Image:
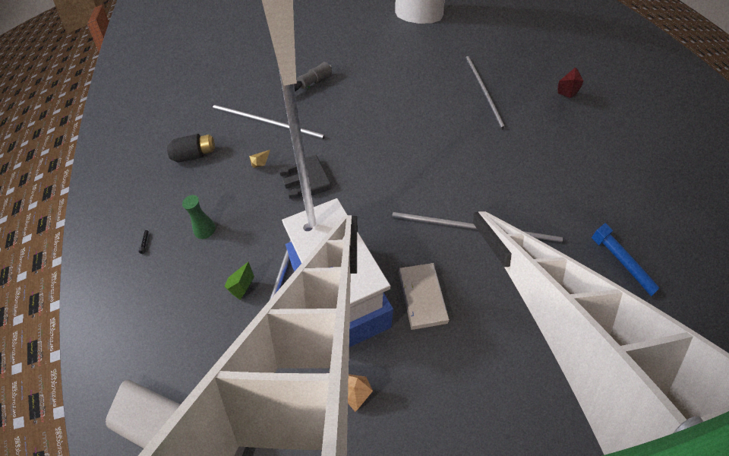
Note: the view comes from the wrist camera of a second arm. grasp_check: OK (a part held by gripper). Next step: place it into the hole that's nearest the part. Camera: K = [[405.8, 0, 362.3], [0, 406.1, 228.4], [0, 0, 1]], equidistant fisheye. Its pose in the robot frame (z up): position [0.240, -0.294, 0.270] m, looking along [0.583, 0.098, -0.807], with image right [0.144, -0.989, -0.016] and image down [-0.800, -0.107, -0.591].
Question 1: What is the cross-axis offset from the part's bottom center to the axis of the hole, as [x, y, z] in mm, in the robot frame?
[-1.2, 2.9, 0.0]

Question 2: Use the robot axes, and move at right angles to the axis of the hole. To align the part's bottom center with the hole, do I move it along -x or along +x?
-x

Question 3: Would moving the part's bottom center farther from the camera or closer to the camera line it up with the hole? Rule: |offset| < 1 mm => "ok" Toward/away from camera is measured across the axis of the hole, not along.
ok

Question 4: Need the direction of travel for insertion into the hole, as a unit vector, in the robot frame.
[0.00, 0.00, -1.00]

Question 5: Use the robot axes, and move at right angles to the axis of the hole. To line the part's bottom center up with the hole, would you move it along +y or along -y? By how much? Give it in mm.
+y, 2.9 mm

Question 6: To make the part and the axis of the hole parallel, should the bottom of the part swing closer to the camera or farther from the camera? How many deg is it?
closer, 6°

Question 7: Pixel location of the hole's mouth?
(308, 227)

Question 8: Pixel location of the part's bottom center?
(312, 223)

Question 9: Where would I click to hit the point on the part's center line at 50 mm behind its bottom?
(303, 174)

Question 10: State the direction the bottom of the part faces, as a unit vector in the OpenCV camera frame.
[-0.01, 0.50, 0.86]

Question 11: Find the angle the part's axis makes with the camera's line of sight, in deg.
32°

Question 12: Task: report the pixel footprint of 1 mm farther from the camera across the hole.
1.3

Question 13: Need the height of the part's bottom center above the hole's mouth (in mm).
3.1 mm

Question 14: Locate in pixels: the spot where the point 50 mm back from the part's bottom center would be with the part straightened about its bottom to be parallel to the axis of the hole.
(301, 166)

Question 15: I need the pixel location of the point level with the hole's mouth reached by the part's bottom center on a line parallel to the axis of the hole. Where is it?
(312, 226)
